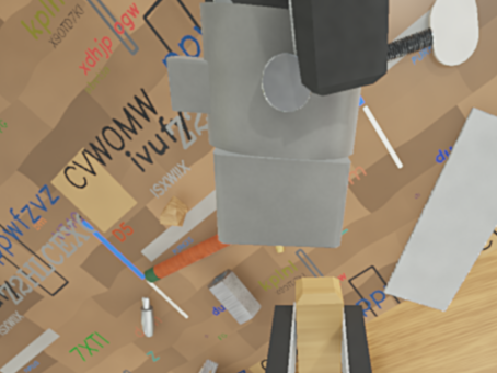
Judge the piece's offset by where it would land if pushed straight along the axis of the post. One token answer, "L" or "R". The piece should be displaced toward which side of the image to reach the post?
R
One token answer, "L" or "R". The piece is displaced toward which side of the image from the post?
L
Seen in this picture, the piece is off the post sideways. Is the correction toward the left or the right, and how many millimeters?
Toward the right, 8.7 mm
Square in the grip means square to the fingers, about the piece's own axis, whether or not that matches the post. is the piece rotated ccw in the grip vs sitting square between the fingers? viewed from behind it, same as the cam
no
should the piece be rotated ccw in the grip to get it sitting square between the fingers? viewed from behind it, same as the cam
yes
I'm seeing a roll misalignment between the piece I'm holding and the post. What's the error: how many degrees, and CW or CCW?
2° CCW
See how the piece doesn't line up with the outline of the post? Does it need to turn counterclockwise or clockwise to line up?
clockwise
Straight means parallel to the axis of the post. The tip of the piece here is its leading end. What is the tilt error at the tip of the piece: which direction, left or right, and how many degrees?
Left, 5°
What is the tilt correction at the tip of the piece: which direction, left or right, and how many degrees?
Right, 5°
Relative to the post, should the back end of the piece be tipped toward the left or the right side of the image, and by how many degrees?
Toward the left side, 5 degrees
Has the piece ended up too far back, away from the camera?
No
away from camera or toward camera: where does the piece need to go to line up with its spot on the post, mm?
away from camera, 12.0 mm
